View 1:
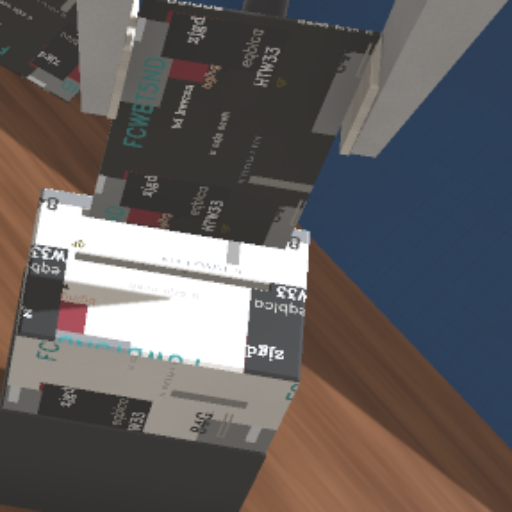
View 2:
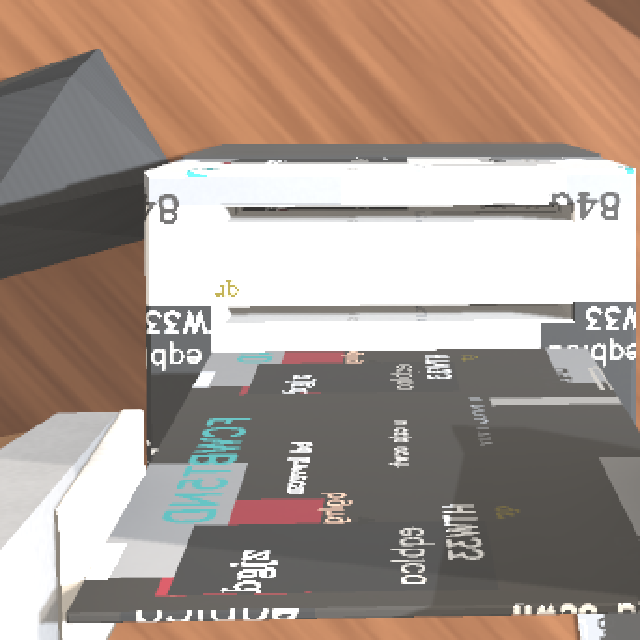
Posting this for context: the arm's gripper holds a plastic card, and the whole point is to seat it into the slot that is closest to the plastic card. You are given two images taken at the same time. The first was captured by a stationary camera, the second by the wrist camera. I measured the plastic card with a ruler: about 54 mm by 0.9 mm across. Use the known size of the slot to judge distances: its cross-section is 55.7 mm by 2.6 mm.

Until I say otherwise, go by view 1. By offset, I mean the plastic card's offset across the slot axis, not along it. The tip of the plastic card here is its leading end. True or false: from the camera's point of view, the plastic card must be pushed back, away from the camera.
True
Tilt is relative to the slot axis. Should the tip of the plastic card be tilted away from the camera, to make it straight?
No
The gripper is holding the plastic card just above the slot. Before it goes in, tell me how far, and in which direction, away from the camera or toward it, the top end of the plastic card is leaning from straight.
2 degrees, toward the camera
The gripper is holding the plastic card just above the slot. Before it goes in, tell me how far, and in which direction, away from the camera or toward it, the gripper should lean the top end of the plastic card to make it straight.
2 degrees, away from the camera
